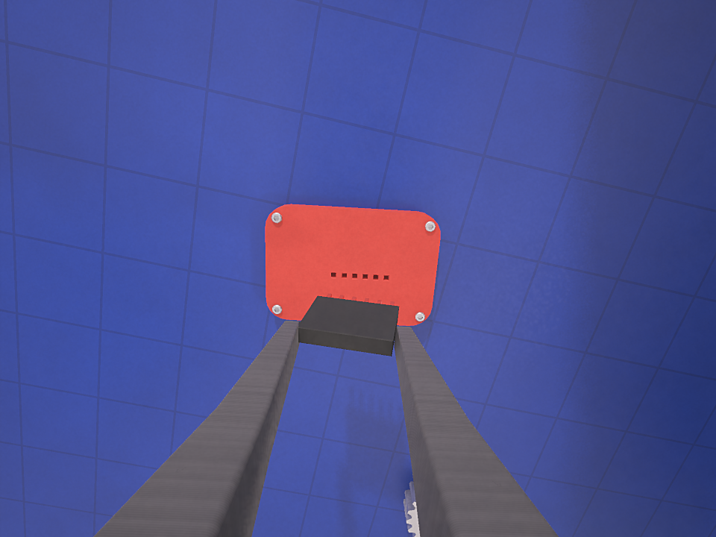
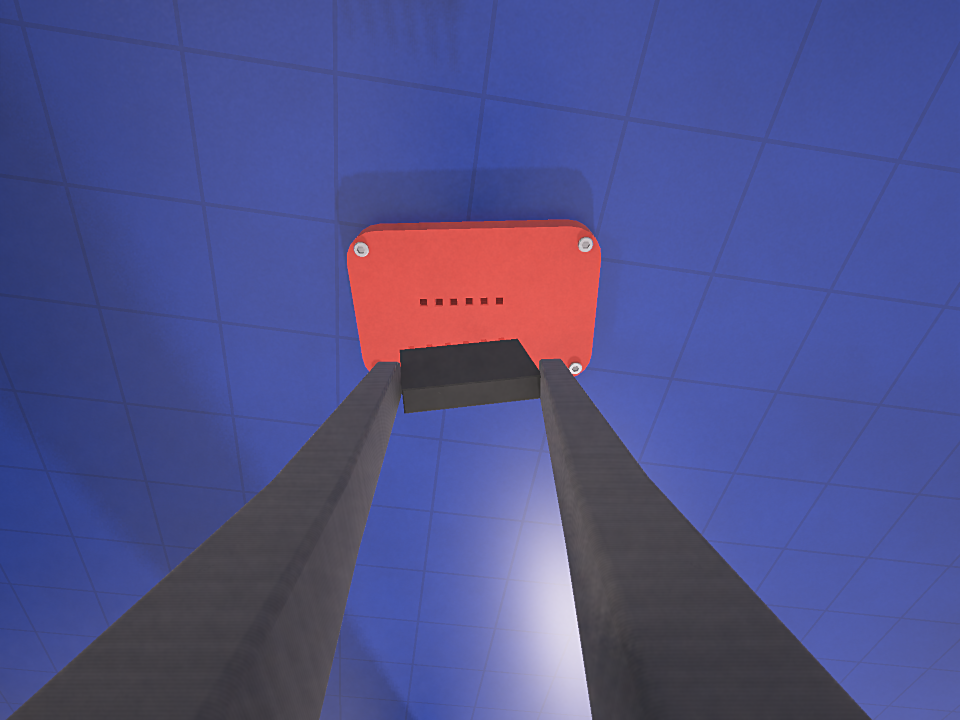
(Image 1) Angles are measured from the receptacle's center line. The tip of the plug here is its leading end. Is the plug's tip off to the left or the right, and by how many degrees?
The right, 11°
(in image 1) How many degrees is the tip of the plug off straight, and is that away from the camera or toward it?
5°, toward the camera
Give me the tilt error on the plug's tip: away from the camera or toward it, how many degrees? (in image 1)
Toward the camera, 5°
